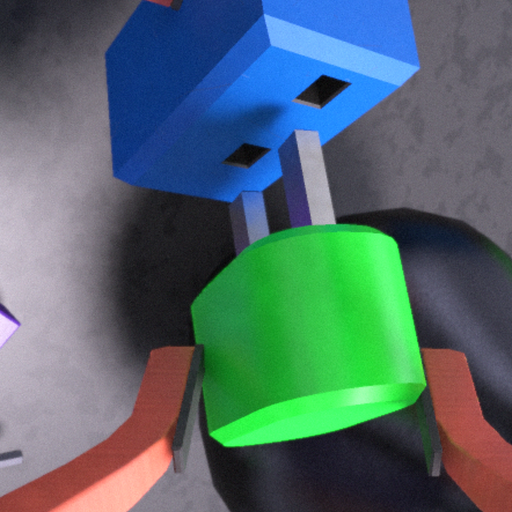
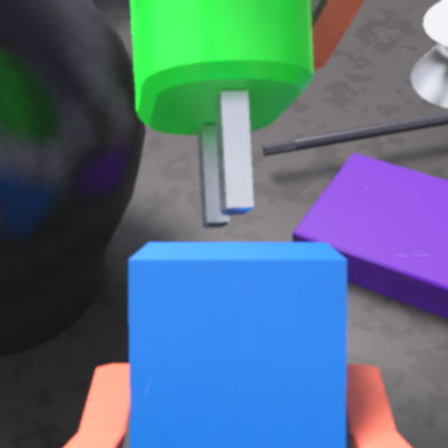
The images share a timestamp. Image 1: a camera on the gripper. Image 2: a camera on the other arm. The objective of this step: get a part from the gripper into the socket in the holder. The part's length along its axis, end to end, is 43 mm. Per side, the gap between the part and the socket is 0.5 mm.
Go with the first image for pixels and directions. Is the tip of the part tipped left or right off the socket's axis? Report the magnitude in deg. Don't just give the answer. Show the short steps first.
Tip at [268, 169]
30 mm back along its center line: [298, 341]
If it were straight, that would be at [290, 341]
The difference has a component of 8.5 px right
At about 6.32 px/mm, that's 8.5 / 6.32 = 1.3 mm
Its back end leans asin(1.3 / 30) = 2° that way, so its tip points left
Answer: 2° left
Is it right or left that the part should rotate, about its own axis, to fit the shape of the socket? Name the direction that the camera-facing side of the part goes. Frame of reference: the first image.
Right
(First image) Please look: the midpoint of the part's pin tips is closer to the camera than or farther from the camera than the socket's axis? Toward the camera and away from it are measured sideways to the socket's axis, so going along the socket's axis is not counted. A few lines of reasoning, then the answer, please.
The first image: tip at [268, 169], socket at [281, 126]
The second image: tip at [225, 220], socket at [227, 250]
Let g be the gap along the axis, d the offset away from the first image's camera, and s the offset to the right in the first image
s ≈ -2.9 mm
In the first image it looks 6.7 mm out along the axis: 0.87 g + 0.49 d + 0.01 s = 6.7
In the second image it looks 4.8 mm out along the axis: 1.0 g - 0.05 d + 0.03 s = 4.8
Solving: g = 5.1 mm, d = 4.6 mm
Answer: Farther
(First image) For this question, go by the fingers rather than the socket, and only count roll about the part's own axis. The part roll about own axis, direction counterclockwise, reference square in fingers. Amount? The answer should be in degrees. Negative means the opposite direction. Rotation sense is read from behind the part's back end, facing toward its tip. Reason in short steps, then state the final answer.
Across its tip, its midline runs from [258, 168] to [279, 169]
Square in the fingers, that would run from [257, 171] to [280, 167]
So it's rolled about 26° clockwise
Answer: -26
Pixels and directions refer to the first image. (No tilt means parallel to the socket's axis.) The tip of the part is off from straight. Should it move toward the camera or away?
away
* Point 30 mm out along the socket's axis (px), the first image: [304, 300]
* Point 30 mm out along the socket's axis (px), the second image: [227, 56]
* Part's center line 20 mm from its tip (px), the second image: [218, 96]
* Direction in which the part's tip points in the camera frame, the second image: [0.05, 1.00, 0.07]
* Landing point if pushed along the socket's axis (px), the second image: [225, 252]
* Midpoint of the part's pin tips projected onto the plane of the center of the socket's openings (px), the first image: [265, 141]
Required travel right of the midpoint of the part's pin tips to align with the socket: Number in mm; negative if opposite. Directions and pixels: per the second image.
0.3
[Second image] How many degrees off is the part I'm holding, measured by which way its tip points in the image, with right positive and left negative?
3°
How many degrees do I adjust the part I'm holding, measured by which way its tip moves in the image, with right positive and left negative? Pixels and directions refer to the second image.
-3°
